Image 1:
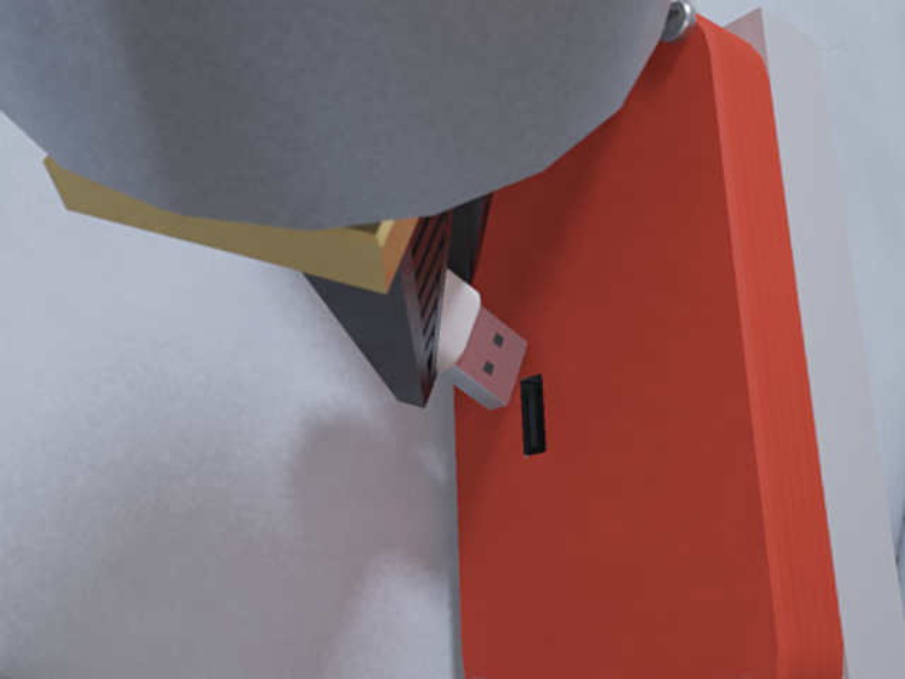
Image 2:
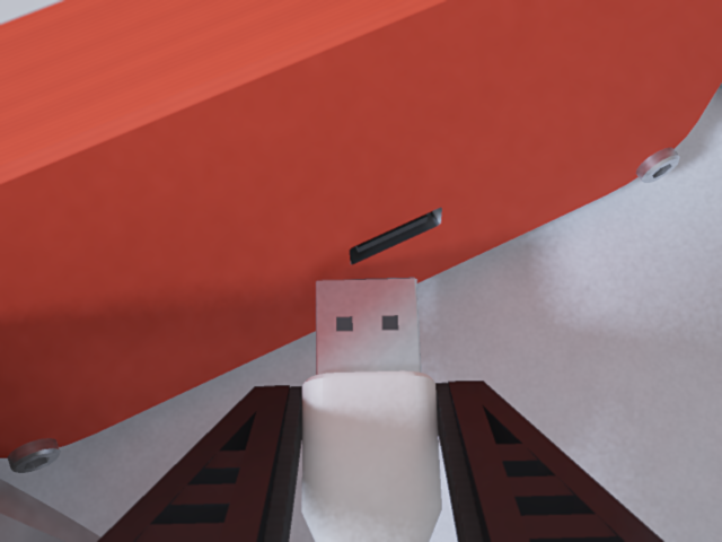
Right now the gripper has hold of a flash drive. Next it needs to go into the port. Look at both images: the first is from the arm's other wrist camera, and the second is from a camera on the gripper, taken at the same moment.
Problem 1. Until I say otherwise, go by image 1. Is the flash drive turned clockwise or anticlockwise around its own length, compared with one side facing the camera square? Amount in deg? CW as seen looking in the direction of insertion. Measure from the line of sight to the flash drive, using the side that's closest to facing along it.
Anticlockwise, 35°
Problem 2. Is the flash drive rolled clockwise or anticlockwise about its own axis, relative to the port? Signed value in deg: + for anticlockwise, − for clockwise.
-1
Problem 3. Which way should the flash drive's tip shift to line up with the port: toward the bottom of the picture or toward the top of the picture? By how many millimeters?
Down, 5 mm
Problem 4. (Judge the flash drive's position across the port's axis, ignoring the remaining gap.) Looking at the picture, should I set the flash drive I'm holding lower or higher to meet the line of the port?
lower
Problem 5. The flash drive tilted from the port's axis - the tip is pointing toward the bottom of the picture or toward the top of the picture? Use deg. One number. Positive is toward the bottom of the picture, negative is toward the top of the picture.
23
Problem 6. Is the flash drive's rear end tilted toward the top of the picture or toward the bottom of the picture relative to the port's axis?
Up
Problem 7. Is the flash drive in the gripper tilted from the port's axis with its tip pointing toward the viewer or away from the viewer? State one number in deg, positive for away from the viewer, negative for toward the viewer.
-9
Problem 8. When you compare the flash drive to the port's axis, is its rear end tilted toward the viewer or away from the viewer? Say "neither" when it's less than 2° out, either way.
Away
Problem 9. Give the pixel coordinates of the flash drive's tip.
(509, 376)
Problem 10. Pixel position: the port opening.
(532, 415)
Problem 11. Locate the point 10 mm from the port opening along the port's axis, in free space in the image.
(485, 407)
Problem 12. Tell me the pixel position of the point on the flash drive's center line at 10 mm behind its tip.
(464, 342)
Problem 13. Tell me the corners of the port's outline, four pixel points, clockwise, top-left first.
(519, 379), (542, 372), (546, 452), (523, 457)
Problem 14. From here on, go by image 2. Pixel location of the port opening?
(396, 236)
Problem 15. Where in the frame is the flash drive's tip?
(366, 284)
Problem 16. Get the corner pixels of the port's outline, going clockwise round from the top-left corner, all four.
(348, 248), (442, 206), (440, 225), (350, 266)
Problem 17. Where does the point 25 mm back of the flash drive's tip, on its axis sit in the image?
(371, 497)
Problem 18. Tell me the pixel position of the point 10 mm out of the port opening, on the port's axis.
(434, 304)
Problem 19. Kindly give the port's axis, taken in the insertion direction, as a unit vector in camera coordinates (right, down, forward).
[-0.44, -0.82, 0.37]
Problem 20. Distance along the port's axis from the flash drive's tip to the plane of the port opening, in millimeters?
4 mm
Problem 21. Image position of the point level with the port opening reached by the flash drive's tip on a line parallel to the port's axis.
(352, 259)
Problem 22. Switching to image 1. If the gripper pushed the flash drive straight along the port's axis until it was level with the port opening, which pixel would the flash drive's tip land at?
(526, 379)
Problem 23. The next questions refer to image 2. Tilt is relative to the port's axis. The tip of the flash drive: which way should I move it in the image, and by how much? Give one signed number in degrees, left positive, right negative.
24°
